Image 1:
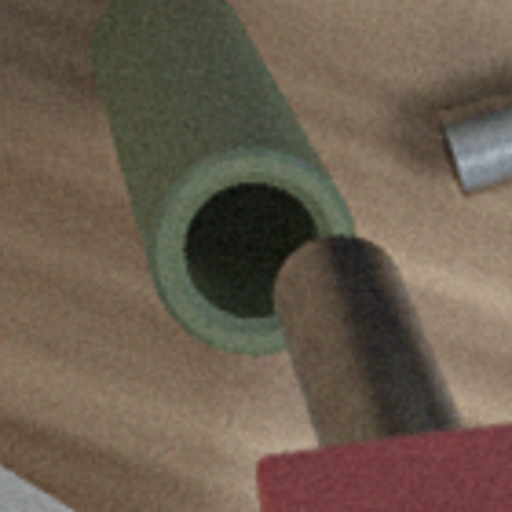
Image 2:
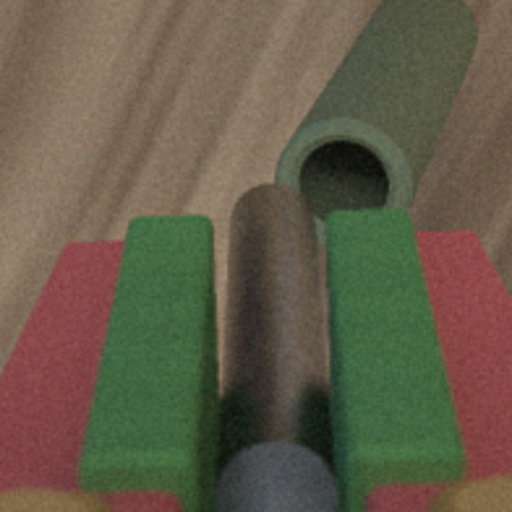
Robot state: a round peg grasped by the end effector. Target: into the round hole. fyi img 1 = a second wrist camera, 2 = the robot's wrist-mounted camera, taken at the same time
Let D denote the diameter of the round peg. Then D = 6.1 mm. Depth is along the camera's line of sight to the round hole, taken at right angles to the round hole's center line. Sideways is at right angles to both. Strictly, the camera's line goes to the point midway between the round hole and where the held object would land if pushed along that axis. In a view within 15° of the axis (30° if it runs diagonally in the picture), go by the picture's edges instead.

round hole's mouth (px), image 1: [254, 254]
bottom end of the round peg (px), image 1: [338, 295]
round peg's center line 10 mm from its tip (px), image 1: [379, 405]
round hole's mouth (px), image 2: [342, 186]
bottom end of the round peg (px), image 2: [272, 223]
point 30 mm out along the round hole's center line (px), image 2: [266, 328]
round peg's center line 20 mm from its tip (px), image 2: [274, 325]
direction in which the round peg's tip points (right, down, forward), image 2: [0.00, -0.22, 0.98]
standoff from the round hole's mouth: 16.3 mm
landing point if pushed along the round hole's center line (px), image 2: [313, 157]
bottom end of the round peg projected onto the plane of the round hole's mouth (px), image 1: [293, 205]
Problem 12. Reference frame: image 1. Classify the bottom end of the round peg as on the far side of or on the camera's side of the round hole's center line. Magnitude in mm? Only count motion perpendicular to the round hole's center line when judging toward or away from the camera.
1.5 mm to the camera's side
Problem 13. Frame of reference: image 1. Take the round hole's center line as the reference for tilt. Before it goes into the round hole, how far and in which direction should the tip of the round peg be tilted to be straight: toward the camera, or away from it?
11.2° away from the camera
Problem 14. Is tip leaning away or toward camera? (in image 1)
toward
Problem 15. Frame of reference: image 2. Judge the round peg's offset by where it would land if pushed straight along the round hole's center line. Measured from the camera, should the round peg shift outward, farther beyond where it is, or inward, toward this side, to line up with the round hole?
Outward
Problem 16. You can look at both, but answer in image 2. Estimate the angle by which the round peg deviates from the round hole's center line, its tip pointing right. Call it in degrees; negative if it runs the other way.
-9.8
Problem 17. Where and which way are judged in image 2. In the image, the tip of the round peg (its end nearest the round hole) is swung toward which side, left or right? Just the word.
left
